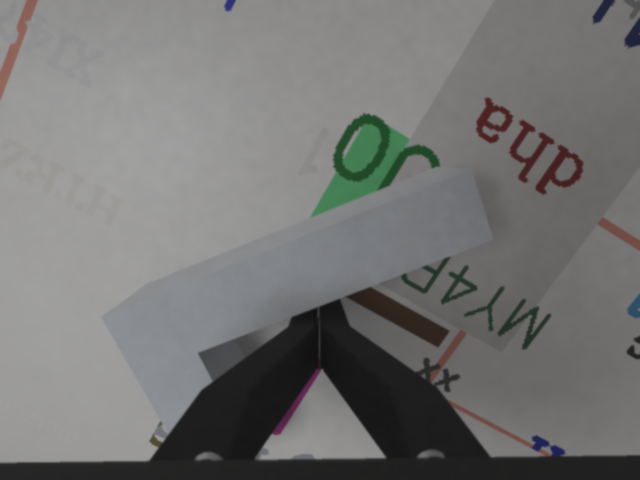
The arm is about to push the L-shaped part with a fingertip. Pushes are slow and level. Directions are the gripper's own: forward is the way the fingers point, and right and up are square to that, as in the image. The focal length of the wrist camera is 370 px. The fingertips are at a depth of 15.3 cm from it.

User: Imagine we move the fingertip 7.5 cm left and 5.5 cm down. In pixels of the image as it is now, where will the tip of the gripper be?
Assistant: (150, 434)

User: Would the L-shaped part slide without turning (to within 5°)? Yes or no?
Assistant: No
